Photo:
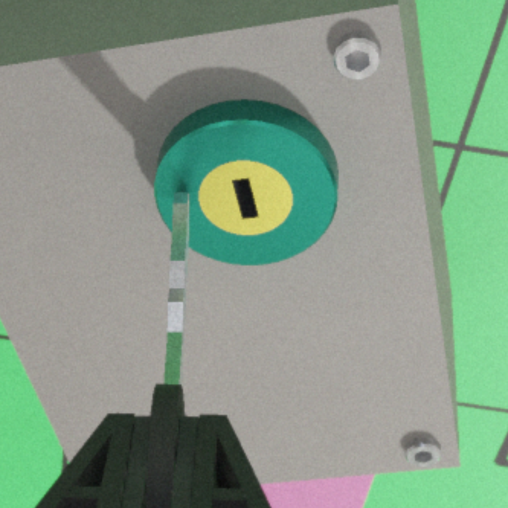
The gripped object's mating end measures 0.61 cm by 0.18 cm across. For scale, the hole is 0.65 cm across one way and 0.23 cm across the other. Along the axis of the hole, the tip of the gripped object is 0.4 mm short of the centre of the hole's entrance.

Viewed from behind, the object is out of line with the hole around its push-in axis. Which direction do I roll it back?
Counterclockwise
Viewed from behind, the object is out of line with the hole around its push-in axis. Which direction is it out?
Clockwise
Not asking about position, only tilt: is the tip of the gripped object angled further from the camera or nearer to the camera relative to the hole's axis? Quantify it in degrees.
12° nearer
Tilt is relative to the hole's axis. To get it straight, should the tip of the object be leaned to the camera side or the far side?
Lean it 12° to the far side.
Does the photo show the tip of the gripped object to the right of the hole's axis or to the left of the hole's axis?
left
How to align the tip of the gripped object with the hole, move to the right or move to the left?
right
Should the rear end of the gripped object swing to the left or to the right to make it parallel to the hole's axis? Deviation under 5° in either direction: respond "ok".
ok
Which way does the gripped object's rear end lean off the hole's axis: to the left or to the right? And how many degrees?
3° right
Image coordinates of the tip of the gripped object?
(182, 196)
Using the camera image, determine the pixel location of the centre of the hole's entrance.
(245, 198)
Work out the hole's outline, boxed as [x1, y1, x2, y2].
[231, 177, 259, 219]
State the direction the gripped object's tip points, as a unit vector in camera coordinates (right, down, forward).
[0.02, -0.90, 0.43]
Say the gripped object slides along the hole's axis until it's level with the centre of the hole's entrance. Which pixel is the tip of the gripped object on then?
(182, 194)
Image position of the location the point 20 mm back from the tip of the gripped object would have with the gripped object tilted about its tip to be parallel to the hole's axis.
(167, 305)
